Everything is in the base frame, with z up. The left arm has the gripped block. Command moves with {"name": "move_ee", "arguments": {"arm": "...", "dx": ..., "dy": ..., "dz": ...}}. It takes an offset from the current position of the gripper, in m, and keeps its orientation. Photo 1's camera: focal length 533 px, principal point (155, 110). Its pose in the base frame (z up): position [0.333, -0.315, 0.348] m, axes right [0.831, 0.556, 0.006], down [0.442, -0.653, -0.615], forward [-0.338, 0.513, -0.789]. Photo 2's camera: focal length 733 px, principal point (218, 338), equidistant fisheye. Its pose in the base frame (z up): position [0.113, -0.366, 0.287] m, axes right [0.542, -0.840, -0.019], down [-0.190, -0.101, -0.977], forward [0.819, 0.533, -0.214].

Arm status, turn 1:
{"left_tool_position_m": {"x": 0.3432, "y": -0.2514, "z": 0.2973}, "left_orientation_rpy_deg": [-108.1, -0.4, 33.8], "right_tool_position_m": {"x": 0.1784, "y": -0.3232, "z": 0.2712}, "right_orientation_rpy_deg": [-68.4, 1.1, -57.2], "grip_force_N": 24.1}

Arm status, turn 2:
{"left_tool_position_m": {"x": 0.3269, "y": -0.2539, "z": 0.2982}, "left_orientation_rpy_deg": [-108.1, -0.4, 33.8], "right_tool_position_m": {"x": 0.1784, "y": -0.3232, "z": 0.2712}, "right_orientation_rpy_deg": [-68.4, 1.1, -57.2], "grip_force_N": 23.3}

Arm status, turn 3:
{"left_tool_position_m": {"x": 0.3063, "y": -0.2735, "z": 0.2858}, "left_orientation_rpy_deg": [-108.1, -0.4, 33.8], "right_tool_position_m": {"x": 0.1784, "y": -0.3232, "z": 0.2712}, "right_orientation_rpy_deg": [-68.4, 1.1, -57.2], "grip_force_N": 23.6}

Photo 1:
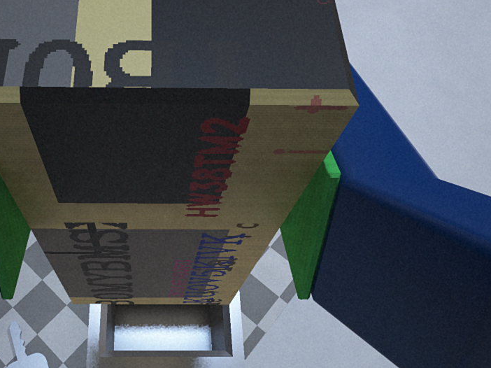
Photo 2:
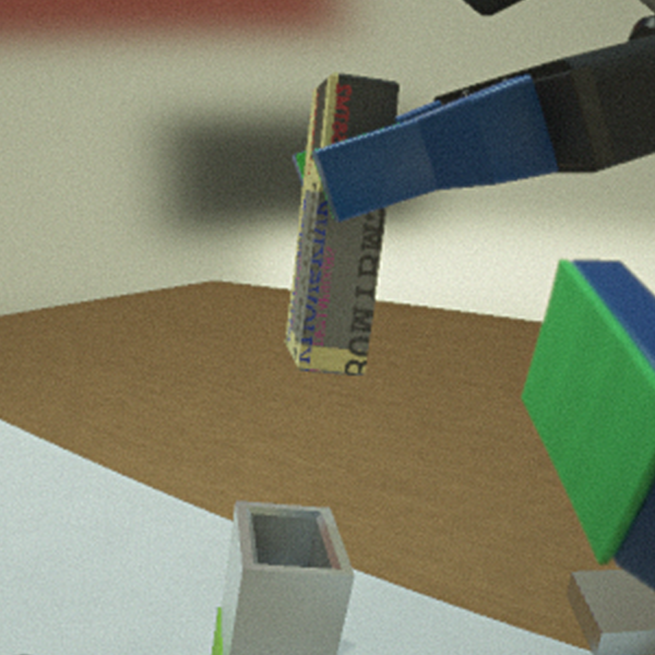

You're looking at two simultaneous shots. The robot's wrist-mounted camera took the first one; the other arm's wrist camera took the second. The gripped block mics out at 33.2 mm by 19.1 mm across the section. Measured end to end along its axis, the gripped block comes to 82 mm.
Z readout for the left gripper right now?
0.2858 m
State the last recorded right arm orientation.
[-68.4, 1.1, -57.2]
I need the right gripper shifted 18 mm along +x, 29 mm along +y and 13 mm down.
{"name": "move_ee", "arguments": {"arm": "right", "dx": 0.0180, "dy": 0.0290, "dz": -0.0130}}
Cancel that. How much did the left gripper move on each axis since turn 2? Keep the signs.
{"x": -0.0206, "y": -0.0196, "z": -0.0124}
